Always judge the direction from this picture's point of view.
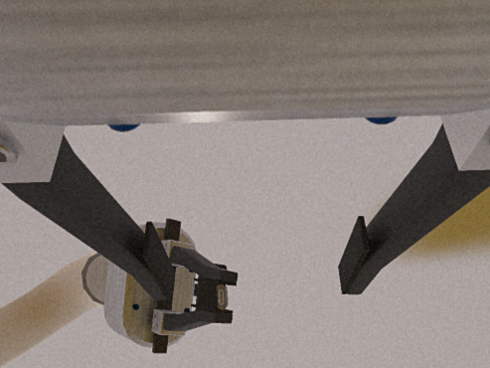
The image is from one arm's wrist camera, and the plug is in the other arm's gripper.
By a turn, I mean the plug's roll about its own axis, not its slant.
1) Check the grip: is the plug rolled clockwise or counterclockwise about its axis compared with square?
Counterclockwise
